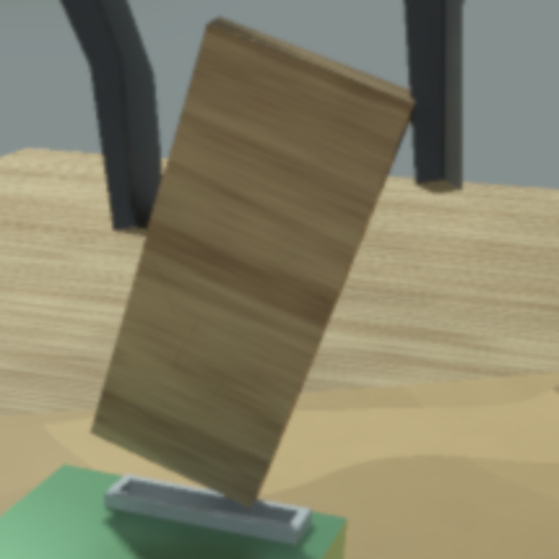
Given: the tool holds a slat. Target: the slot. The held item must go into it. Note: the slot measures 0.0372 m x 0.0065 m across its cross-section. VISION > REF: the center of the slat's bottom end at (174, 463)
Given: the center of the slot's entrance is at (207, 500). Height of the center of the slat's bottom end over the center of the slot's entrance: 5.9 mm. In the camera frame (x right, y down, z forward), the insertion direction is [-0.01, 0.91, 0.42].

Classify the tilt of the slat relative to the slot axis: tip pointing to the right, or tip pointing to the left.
Left
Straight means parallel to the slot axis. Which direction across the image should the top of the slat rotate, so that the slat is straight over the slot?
Left
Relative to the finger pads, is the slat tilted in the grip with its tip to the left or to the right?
Left
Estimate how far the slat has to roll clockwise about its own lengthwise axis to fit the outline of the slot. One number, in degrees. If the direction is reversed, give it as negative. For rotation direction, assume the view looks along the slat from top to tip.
+2
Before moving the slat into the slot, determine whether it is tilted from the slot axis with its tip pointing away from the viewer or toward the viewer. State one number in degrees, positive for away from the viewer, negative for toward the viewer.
+13
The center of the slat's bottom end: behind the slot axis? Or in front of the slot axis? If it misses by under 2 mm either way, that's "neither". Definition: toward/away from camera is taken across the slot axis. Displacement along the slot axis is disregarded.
Behind
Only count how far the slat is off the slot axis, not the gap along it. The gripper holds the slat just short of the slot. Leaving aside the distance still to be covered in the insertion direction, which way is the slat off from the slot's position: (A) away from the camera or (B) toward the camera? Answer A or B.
A
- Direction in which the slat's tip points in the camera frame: [-0.23, 0.76, 0.60]
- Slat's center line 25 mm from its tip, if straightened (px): (178, 348)
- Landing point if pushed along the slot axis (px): (173, 489)
